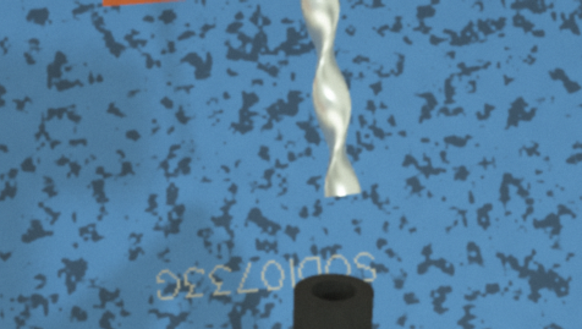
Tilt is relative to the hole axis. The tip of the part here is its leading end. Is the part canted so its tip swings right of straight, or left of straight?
Right

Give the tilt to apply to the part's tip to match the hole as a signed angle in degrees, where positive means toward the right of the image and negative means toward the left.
-9°

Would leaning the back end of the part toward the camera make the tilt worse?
No

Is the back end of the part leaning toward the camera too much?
No

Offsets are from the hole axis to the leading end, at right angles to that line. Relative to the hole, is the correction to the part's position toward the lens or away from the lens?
Toward the lens

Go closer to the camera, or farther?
Closer.

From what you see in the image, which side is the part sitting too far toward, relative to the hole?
The right

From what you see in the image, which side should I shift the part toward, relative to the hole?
The left

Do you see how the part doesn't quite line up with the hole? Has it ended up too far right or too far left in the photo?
It's ended up too far right.
